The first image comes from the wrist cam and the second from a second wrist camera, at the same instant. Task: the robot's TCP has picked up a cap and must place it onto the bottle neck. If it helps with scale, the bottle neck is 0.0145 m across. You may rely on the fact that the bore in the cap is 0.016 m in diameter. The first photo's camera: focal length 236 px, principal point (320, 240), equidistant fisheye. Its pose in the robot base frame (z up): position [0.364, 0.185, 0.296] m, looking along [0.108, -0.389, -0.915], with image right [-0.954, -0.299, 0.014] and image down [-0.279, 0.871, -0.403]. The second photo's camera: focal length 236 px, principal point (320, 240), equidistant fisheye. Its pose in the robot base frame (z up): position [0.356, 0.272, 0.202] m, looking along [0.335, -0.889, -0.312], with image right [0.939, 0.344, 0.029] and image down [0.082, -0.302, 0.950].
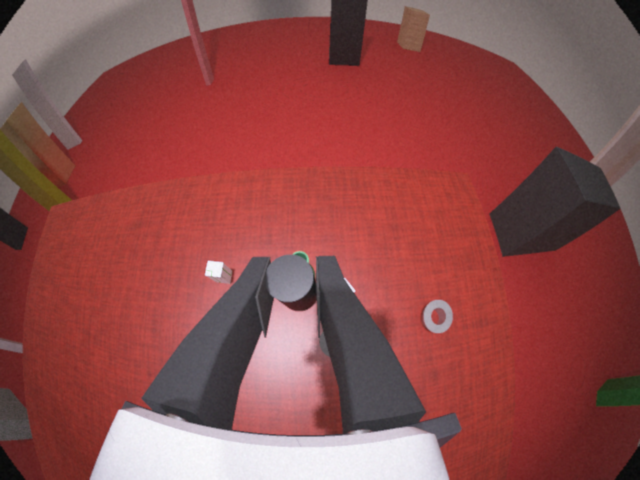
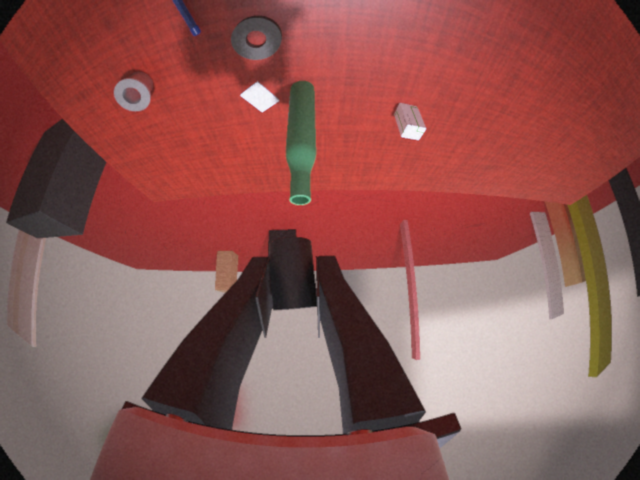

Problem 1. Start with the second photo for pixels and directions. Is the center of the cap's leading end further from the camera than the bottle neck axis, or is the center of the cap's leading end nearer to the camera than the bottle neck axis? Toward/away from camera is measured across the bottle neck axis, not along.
Nearer
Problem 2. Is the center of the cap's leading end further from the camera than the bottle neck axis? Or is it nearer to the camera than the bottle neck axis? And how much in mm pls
Nearer, 33.1 mm
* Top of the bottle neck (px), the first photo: (299, 260)
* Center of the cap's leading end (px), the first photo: (299, 293)
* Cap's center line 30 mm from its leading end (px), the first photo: (289, 278)
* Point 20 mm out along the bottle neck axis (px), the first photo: (297, 250)
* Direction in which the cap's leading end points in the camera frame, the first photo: [0.07, 0.42, 0.91]
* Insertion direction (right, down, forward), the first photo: [-0.01, 0.40, 0.91]
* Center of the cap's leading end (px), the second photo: (290, 243)
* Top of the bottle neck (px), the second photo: (300, 200)
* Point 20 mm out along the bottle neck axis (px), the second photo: (300, 227)
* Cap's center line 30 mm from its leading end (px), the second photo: (295, 305)
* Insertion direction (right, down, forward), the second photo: [-0.03, -0.95, 0.31]
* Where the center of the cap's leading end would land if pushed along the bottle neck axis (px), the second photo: (291, 172)
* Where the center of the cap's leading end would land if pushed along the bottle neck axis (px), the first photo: (303, 303)
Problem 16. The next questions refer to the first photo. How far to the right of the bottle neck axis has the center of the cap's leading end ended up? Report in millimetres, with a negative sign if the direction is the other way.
3.9
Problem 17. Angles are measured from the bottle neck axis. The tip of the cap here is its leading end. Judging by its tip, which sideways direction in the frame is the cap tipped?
Right
